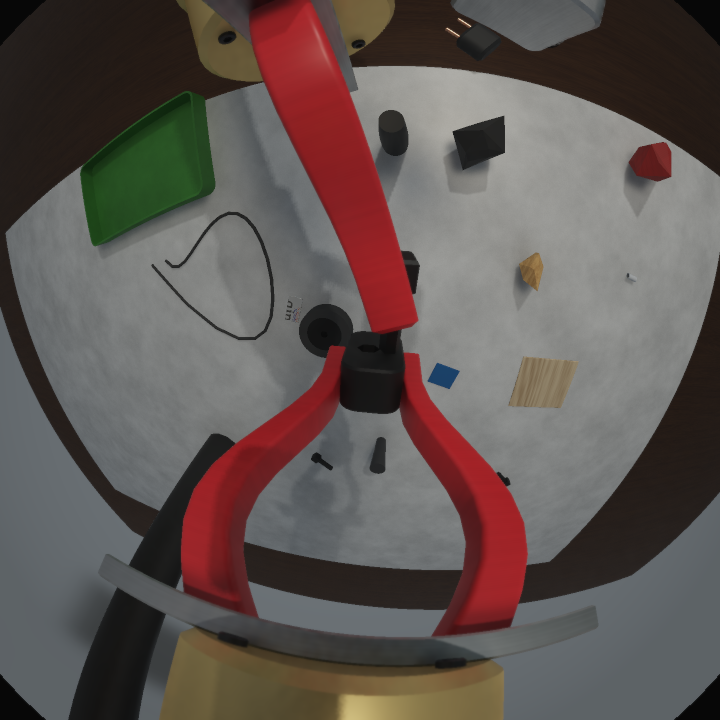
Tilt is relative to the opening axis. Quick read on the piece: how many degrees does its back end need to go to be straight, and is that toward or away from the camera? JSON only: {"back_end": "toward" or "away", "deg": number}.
{"back_end": "away", "deg": 16}
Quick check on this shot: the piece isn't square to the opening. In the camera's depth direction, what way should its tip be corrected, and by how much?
Toward the camera, 16°
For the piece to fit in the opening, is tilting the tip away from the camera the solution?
No
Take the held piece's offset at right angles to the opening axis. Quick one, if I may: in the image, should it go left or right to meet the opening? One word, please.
left
